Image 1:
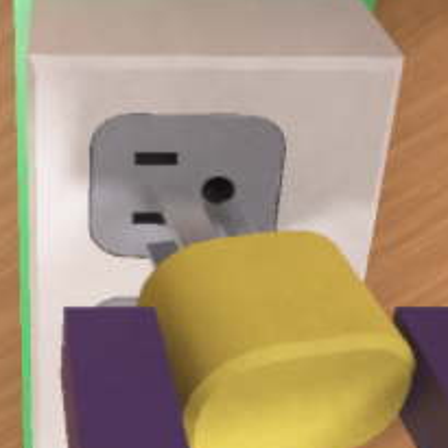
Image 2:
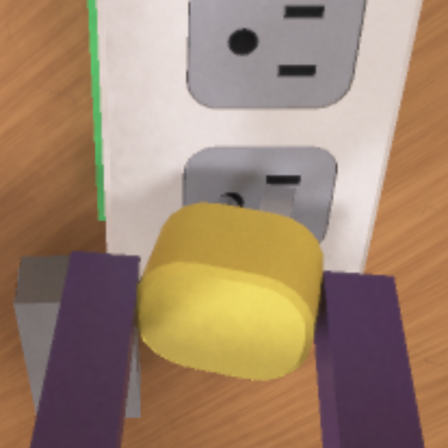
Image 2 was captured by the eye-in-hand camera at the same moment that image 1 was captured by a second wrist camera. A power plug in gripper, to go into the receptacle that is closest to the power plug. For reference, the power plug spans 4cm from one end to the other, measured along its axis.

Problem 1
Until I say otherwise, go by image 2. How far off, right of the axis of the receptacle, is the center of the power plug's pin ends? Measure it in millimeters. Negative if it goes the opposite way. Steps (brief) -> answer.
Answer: Tip at (253, 208), receptacle at (257, 202)
Gap along the axis ≈ 4.2 mm
Pushed straight in, it lands at (251, 196)
Its miss has a component of 4.5 px left
Scale that way ≈ 4.57 px/mm
Offset = 4.5 / 4.57 = 1.0 mm
Answer: -1.0
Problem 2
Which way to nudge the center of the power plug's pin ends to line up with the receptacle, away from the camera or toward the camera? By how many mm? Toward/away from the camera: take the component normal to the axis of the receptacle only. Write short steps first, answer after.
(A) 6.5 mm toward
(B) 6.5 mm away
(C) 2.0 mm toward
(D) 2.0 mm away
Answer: Image 2: tip at (253, 208), receptacle at (257, 202)
Image 1: tip at (194, 212), receptacle at (184, 189)
Let g be the gap along the axis, d the offset away from image 2's camera, and s the offset to the right in image 2
s ≈ -1.0 mm
In image 2 it looks 1.2 mm out along the axis: 0.64 g + 0.77 d = 1.2
In image 1 it looks 4.1 mm out along the axis: 0.58 g - 0.81 d - 0.02 s = 4.1
Solving: g = 4.3 mm, d = -2.0 mm
Answer: D
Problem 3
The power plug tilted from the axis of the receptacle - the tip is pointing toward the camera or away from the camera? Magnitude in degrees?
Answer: Away, 9°
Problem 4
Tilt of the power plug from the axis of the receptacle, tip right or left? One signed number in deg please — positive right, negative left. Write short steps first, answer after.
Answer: Tip at (253, 208)
30 mm back along its center line: (229, 293)
If it were straight, that would be at (267, 308)
The difference has a component of 35.3 px left
At about 5.26 px/mm, that's 35.3 / 5.26 = 6.7 mm
Its rear end leans asin(6.7 / 30) = 13° that way, so its tip points right
Answer: 13
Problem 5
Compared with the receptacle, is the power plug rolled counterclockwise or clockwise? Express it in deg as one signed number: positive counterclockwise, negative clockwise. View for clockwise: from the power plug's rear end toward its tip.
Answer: -2
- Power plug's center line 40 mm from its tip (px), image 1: (302, 410)
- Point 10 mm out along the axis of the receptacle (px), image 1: (191, 224)
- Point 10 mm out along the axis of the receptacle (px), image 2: (261, 232)
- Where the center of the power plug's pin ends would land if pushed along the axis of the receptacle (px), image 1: (191, 198)
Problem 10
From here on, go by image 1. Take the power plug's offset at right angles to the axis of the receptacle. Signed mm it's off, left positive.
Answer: -0.9 mm
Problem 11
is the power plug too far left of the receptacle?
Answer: no
